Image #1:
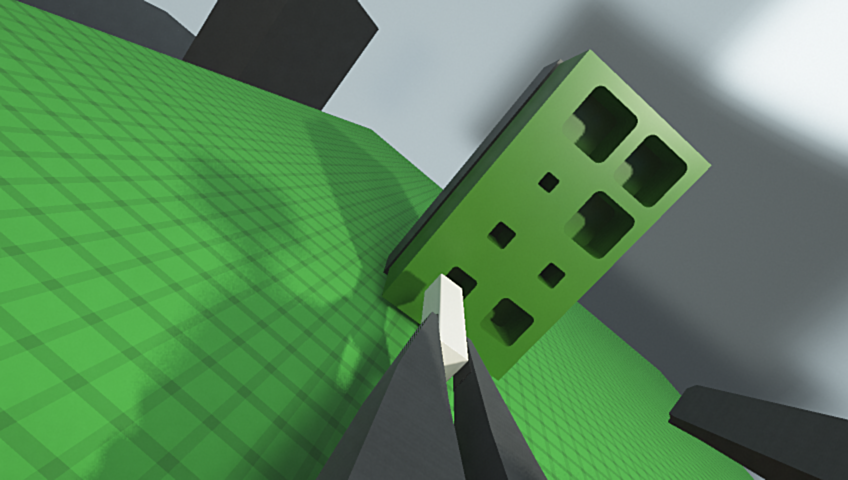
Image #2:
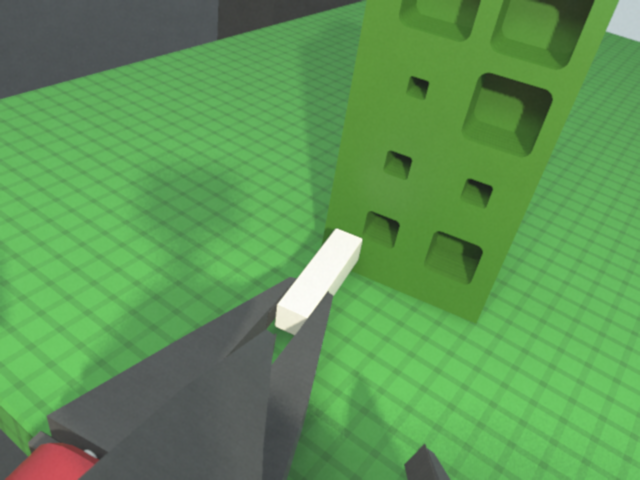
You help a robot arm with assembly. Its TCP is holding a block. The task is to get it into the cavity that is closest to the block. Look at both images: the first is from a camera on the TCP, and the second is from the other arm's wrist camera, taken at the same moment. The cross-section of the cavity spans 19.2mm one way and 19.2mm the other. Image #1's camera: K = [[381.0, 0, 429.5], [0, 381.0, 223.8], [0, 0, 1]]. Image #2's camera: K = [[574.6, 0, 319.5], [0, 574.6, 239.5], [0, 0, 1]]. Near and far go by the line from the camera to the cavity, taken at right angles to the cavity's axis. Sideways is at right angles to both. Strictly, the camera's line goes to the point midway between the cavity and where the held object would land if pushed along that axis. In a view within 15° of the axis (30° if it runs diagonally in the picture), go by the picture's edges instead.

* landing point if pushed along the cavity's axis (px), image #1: (442, 276)
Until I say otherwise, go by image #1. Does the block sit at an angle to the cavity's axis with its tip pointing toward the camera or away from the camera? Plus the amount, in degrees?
toward, 3°
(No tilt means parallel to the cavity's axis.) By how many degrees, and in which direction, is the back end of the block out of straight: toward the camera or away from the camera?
3°, away from the camera
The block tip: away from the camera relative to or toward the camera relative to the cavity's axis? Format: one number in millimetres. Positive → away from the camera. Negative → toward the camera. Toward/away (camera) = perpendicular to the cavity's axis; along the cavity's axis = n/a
-6.8
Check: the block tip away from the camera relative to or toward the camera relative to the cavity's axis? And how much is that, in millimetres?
toward, 6.8 mm
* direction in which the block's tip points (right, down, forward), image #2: [0.44, -0.55, 0.71]
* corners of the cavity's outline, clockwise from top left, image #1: (455, 264), (479, 282), (459, 304), (435, 287)
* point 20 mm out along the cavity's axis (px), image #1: (459, 299)
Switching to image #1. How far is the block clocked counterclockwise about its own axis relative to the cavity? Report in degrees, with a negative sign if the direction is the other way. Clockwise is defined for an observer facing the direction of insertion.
0
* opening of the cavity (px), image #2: (380, 230)
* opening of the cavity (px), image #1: (457, 285)
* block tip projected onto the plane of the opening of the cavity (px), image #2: (361, 225)
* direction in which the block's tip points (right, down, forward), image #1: [0.04, -0.30, 0.95]
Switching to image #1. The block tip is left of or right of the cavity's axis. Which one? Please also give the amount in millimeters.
left, 8.8 mm
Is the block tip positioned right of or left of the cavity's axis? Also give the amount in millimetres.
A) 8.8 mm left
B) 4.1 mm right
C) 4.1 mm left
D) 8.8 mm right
A
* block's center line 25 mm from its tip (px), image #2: (326, 272)
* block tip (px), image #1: (443, 290)
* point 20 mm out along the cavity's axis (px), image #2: (367, 248)
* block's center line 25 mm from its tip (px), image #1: (442, 314)
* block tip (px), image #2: (346, 244)
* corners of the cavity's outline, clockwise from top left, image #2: (368, 209), (401, 222), (393, 250), (361, 237)
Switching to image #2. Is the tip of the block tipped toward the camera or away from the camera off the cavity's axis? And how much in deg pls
toward, 3°
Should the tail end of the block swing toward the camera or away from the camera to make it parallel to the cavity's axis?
toward
